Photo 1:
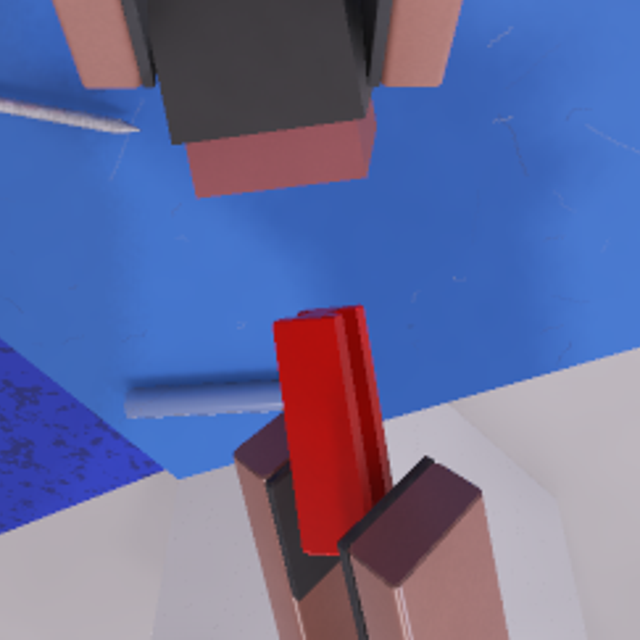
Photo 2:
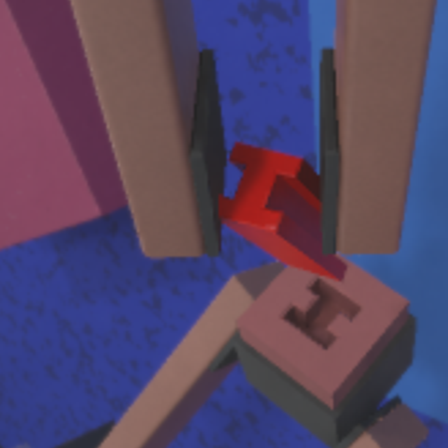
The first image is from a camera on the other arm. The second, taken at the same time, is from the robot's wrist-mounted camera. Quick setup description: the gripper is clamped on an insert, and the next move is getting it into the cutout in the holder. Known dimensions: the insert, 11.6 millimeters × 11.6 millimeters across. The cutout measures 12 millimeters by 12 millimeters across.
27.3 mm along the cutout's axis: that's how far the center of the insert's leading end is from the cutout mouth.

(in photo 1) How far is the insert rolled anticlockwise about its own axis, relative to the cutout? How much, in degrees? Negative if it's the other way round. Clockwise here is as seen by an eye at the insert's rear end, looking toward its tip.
16
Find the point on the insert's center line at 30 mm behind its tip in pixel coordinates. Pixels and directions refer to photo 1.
(348, 513)
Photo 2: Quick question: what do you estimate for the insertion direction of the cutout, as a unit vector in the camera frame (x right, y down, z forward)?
[0.06, 0.56, 0.83]
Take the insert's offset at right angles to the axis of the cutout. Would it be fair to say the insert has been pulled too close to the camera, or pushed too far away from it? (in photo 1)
pushed
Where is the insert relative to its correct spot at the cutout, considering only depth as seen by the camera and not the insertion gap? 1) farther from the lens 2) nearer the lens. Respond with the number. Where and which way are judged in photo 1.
1
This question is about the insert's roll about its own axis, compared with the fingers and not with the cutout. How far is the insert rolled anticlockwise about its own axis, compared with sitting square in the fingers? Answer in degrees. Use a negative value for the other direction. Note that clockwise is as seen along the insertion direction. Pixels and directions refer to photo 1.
-22
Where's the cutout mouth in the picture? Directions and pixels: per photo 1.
(293, 159)
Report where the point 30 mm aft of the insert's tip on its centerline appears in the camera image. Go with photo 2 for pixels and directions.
(263, 193)
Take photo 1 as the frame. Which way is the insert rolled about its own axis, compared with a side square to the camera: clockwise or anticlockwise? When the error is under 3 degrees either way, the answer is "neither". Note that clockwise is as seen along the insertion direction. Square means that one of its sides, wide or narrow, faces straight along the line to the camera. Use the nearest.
Anticlockwise
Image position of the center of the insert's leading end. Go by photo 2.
(324, 243)
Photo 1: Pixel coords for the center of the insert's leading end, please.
(318, 312)
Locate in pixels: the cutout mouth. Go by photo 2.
(322, 311)
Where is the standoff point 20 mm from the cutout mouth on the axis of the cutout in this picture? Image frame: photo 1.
(316, 275)
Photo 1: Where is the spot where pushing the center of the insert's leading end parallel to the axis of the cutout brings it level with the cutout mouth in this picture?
(288, 158)
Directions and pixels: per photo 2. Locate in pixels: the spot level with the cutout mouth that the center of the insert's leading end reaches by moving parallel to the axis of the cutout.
(331, 309)
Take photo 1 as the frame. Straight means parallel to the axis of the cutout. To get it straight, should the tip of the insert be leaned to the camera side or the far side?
Lean it 21° to the camera side.
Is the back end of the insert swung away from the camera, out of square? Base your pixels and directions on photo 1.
No
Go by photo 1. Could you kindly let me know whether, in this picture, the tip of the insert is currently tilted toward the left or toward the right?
The tip is tilted toward the right.
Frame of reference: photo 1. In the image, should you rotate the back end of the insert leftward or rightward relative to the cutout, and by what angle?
Rightward, 3°
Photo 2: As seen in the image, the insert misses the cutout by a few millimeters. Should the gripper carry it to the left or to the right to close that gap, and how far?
To the left, 2 mm
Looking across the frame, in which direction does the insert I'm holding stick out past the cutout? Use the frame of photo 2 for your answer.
To the right.
